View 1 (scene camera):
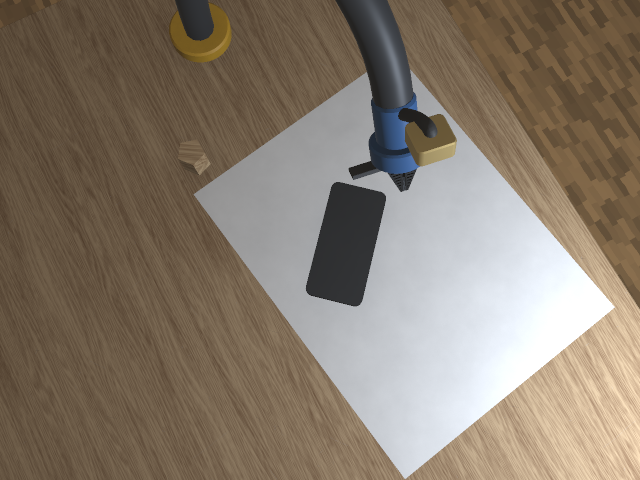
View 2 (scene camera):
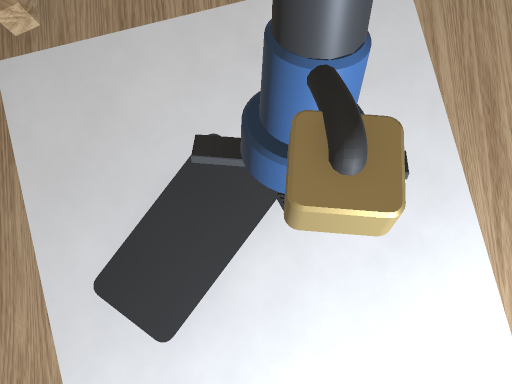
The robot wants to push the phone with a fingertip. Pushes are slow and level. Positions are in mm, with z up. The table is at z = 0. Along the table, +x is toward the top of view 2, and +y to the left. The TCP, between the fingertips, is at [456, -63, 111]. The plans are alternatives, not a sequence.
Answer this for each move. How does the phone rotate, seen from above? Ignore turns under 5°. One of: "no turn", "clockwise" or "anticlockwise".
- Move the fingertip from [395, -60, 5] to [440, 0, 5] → anticlockwise
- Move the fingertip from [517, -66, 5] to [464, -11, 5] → no turn
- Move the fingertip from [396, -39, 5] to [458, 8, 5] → anticlockwise
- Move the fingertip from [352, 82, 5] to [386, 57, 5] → no turn
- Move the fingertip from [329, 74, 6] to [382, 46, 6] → no turn
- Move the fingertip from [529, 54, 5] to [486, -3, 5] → clockwise
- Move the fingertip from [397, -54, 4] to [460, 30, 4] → anticlockwise
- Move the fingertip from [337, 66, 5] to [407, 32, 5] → no turn
